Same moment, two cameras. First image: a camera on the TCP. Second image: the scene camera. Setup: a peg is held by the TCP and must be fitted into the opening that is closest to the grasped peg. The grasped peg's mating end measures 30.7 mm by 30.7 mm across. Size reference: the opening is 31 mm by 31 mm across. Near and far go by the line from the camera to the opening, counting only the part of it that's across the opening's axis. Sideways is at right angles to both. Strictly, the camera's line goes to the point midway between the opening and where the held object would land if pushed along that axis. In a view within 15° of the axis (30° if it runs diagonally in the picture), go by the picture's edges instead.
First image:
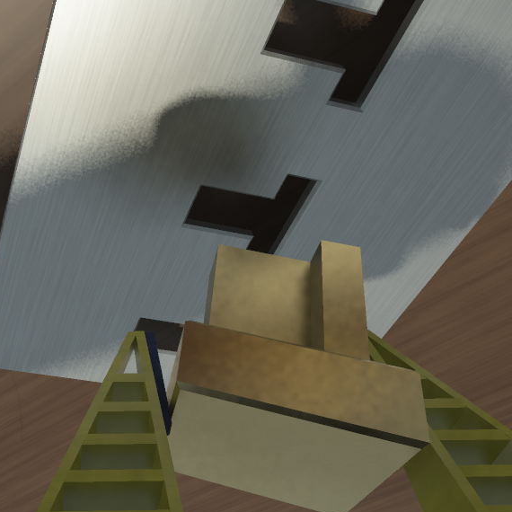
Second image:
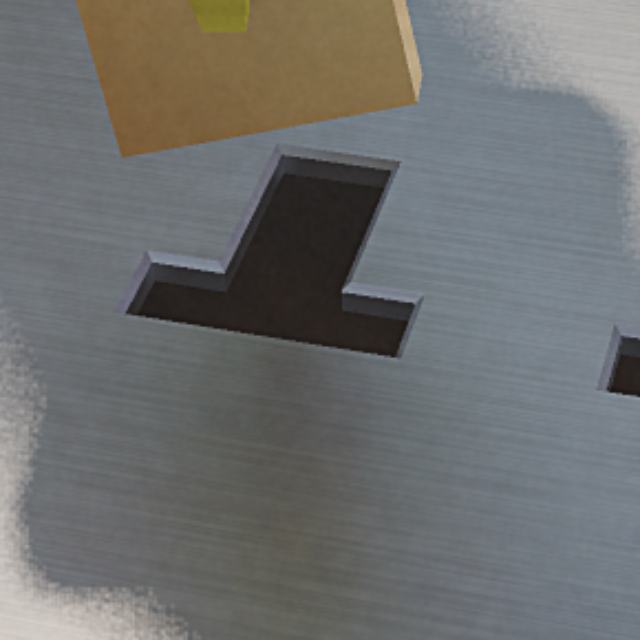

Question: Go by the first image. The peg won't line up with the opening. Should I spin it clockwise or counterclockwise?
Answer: Spin it 13° clockwise.

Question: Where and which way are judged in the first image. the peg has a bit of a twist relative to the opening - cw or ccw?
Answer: ccw

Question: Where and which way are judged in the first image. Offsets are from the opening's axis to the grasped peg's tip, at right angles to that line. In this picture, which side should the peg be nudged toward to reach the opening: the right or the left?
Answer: It should be nudged toward the left.

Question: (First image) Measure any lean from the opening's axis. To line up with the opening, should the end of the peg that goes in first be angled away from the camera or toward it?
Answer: away

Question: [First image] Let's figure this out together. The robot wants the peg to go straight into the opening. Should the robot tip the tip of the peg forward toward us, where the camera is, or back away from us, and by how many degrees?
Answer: Back away from us, 2 degrees.

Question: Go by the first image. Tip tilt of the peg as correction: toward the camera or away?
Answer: As correction, the tip should be tilted 2° away from the camera.

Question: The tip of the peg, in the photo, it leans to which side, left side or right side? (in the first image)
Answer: right

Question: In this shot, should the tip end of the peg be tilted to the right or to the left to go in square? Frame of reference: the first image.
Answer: It should be tilted to the left.

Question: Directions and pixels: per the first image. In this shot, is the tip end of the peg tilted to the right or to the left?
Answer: It's tilted to the right.
